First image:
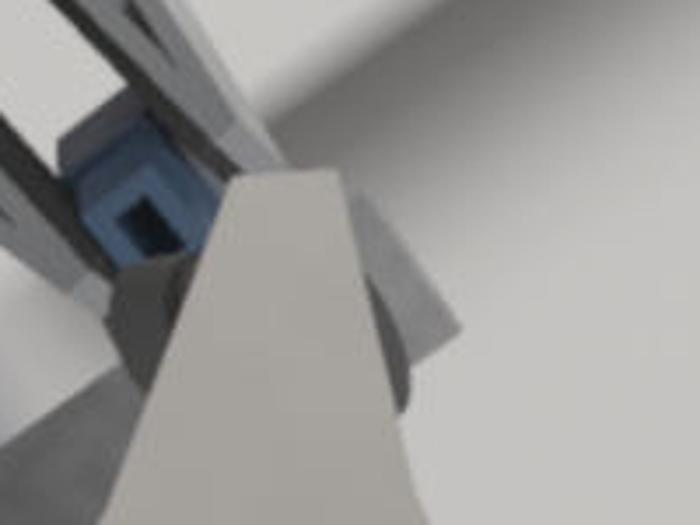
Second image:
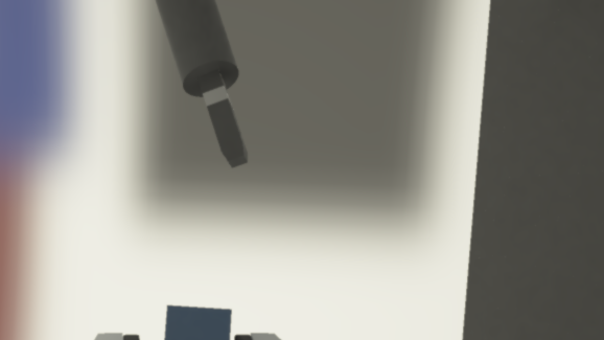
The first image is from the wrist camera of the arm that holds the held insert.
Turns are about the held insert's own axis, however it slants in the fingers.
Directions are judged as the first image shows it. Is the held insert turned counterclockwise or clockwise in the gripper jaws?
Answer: counterclockwise

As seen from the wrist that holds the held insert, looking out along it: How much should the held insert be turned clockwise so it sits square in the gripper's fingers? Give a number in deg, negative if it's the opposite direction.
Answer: 16

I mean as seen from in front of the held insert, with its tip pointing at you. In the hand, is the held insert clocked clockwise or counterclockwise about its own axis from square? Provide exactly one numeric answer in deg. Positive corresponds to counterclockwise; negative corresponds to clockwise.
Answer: -16

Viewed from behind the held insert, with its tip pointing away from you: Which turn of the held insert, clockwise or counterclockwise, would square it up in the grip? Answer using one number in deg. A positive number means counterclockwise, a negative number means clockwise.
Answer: -16
